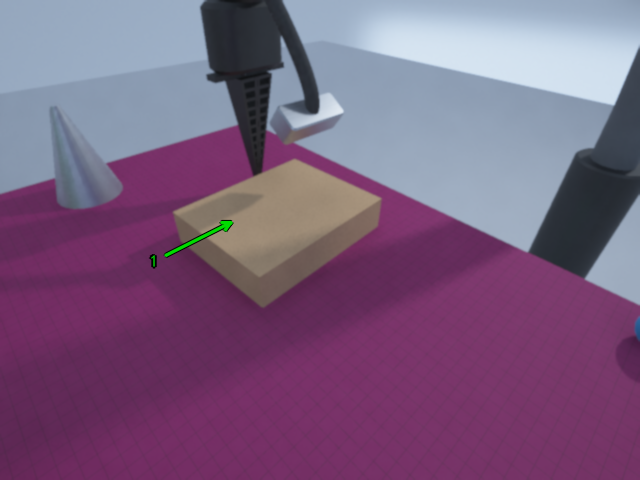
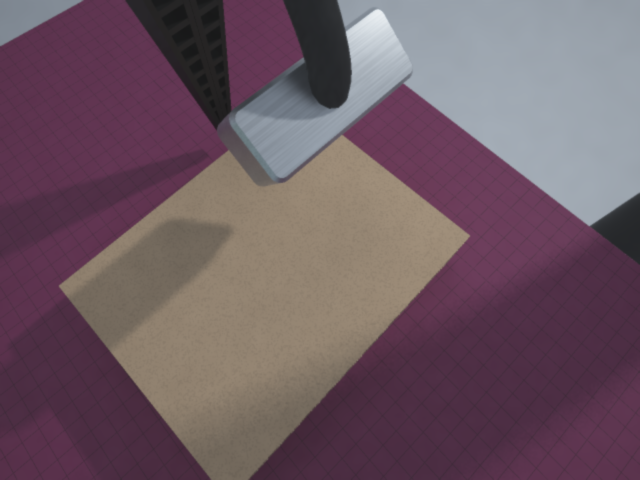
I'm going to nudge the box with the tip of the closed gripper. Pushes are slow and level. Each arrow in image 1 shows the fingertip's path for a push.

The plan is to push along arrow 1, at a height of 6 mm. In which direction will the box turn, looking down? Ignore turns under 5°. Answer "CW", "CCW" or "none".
CW
